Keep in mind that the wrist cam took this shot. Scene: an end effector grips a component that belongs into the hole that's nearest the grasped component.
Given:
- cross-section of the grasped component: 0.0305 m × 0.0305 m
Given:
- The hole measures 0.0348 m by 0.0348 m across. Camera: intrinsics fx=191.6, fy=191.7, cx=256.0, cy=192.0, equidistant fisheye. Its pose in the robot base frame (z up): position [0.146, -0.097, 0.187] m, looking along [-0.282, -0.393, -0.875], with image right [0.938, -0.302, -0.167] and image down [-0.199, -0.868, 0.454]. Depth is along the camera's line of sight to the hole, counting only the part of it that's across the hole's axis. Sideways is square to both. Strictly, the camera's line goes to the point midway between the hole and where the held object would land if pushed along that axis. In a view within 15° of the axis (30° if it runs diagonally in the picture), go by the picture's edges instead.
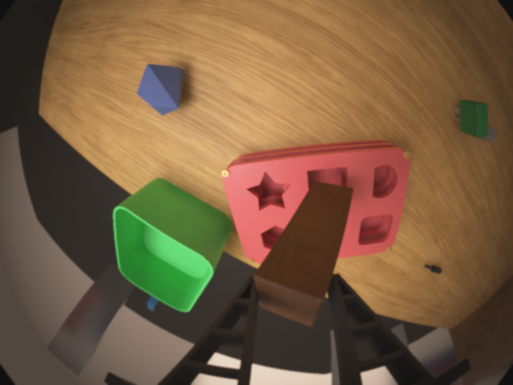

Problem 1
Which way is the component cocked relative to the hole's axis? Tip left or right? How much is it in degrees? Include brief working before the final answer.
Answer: Tip at (331, 200)
50 mm back along its center line: (314, 245)
If it were straight, that would be at (345, 244)
The difference has a component of 30.2 px left
At about 1.73 px/mm, that's 30.2 / 1.73 = 17.5 mm
Its tail end leans asin(17.5 / 50) = 20° that way, so its tip points right
Answer: right, 20°
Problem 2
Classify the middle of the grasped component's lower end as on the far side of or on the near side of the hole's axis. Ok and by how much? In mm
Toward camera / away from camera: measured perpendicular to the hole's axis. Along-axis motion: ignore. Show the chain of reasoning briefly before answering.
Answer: Tip at (331, 200), hole at (328, 187)
Gap along the axis ≈ 20.0 mm
Pushed straight in, it lands at (327, 189)
Its miss has a component of 1.7 px to the far side
Scale that way ≈ 1.02 px/mm
Offset = 1.7 / 1.02 = 1.7 mm
Answer: far side, 1.7 mm
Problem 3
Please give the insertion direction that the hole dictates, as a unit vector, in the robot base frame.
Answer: [0.00, 0.00, -1.00]
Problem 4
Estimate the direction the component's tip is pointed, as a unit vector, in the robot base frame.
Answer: [0.36, -0.02, -0.93]
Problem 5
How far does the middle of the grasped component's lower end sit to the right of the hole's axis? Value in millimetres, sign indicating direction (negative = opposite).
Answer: -1.0
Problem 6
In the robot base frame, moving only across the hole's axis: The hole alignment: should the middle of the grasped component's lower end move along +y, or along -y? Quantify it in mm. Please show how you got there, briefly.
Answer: Move right ≈ 1.0 mm, along [0.98, 0.18, 0.00]
Move to the far side ≈ -1.6 mm, along [0.18, -0.98, 0.00]
y: 1.0 × 0.18 + -1.6 × -0.98 = 1.7 mm
Answer: +y, 1.7 mm
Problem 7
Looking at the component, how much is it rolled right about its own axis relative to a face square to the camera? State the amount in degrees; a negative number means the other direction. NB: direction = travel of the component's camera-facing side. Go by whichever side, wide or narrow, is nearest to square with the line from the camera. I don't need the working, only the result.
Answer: -10
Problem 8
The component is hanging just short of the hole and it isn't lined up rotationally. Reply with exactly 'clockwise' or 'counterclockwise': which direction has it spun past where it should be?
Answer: clockwise
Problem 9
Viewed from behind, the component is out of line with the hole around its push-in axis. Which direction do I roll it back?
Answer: Counterclockwise
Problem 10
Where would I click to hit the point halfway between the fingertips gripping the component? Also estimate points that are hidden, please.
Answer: (294, 284)
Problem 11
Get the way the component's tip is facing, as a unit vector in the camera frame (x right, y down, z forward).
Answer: [0.50, -0.48, 0.72]
